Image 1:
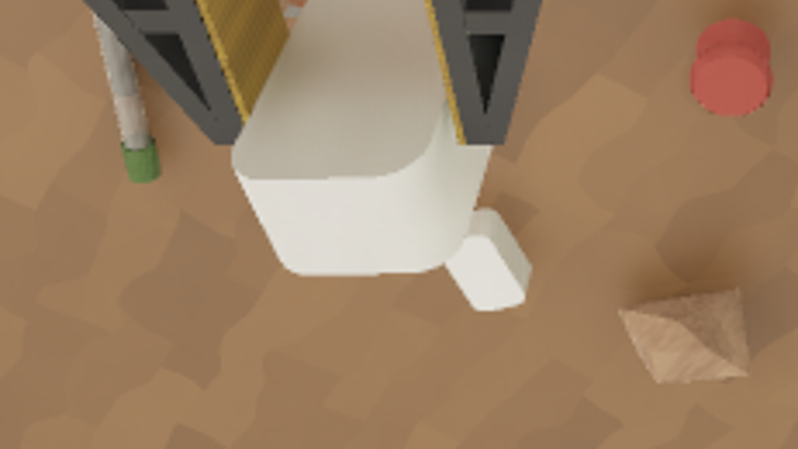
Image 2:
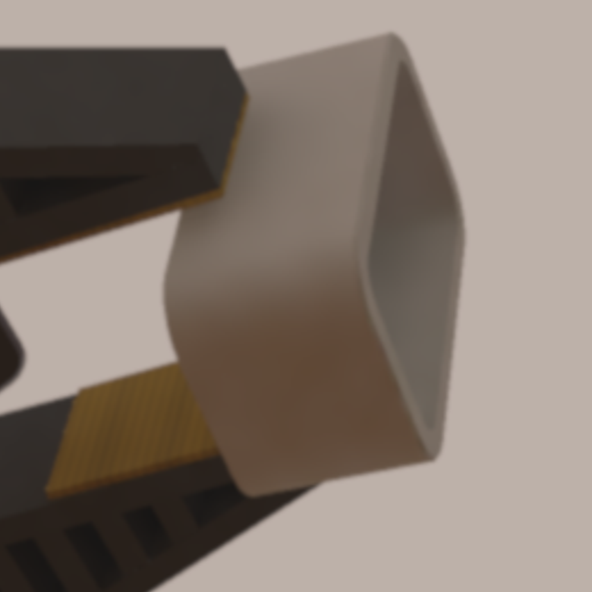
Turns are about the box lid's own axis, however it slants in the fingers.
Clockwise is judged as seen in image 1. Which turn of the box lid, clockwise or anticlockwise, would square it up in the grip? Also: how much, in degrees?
anticlockwise, 2.0 deg
